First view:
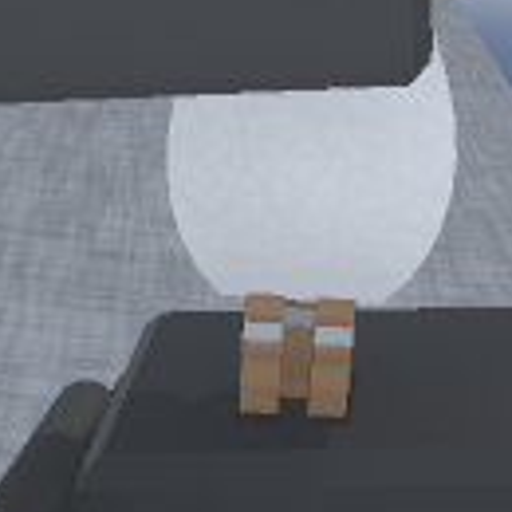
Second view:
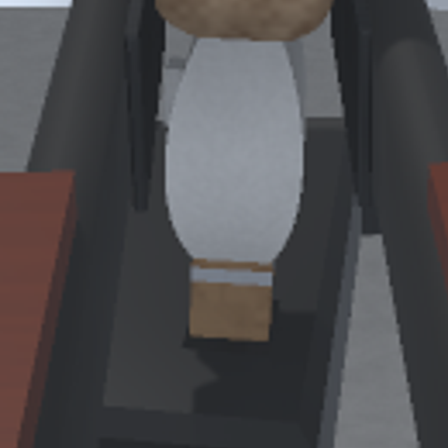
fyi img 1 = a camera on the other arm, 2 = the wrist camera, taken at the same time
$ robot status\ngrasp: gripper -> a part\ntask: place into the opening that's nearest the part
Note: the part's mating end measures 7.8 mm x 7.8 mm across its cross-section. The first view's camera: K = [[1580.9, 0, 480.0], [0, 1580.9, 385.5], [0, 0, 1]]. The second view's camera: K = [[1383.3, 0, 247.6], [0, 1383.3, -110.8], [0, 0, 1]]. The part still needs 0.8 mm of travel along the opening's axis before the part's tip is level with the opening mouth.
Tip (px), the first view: (292, 390)
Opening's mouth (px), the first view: (296, 399)
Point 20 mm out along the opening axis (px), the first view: (279, 147)
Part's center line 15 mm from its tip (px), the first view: (305, 207)
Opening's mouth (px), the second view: (231, 323)
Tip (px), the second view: (231, 318)
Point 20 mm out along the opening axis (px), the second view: (226, 151)
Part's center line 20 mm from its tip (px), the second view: (239, 134)
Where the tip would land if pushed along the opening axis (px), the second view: (231, 325)
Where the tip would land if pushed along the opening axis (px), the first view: (292, 399)

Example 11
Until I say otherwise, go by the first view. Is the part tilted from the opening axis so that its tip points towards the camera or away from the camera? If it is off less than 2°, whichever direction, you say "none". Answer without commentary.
Away

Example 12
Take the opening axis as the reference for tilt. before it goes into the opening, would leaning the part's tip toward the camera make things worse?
no

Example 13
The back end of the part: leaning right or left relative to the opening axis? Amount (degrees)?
7.2° right

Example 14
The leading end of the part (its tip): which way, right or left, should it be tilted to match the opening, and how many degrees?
Right, 7.2°

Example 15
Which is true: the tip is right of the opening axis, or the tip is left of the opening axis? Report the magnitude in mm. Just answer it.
0 mm
